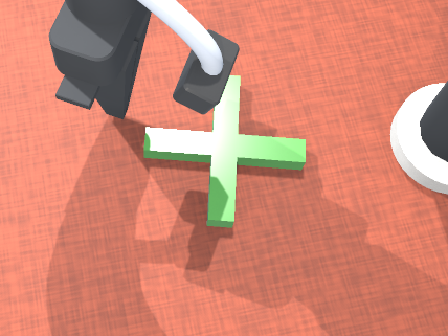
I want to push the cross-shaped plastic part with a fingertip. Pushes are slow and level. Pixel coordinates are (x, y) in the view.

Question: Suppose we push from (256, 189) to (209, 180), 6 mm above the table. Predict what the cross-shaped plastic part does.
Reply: It slides, and turns clockwise by about 25° (seen from above).

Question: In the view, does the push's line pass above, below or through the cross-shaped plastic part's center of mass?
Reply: Below it

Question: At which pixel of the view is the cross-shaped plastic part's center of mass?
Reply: (224, 148)

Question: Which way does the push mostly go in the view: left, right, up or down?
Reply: left
